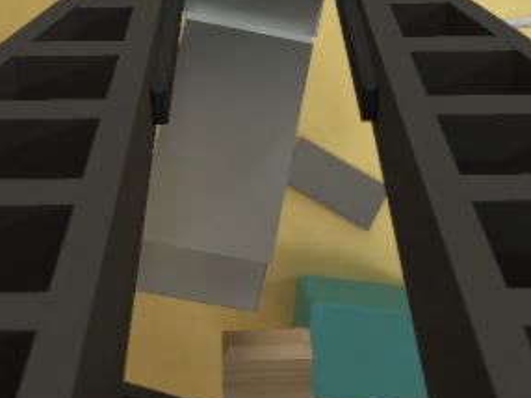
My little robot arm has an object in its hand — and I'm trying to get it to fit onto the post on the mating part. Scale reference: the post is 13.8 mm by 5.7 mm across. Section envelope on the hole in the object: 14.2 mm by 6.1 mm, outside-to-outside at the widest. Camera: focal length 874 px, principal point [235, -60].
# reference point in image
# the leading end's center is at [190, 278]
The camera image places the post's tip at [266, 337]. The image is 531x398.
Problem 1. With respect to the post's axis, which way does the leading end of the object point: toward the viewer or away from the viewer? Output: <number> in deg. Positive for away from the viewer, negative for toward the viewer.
-13
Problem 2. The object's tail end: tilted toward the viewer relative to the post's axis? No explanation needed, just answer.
no
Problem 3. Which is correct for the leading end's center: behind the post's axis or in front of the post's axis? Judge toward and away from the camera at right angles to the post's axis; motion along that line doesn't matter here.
in front
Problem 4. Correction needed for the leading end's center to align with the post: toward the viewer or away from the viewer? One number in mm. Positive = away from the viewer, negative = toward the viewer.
2.0
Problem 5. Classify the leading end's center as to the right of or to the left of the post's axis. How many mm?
left, 11.0 mm
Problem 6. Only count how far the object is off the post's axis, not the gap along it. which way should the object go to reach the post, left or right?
right
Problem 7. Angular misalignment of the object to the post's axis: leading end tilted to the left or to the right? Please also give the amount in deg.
left, 13°
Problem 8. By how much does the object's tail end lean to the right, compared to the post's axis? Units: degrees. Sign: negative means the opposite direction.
13
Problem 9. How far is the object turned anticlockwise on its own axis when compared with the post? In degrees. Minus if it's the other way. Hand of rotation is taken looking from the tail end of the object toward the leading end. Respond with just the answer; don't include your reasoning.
-1
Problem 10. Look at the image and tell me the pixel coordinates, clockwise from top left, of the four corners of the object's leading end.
[128, 245], [255, 268], [258, 314], [119, 289]
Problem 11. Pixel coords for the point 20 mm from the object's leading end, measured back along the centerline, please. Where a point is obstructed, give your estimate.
[218, 151]
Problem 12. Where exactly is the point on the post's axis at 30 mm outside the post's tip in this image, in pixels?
[265, 178]
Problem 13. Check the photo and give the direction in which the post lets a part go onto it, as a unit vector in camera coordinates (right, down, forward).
[0.02, 0.92, 0.39]
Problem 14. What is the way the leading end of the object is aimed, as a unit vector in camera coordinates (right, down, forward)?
[-0.21, 0.96, 0.17]
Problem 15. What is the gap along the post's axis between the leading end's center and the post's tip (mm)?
14.2 mm
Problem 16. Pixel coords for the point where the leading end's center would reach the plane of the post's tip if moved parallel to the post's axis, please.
[194, 350]
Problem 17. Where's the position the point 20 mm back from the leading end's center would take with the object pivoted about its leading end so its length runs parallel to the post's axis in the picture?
[185, 165]
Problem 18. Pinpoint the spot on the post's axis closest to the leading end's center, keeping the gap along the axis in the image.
[265, 265]
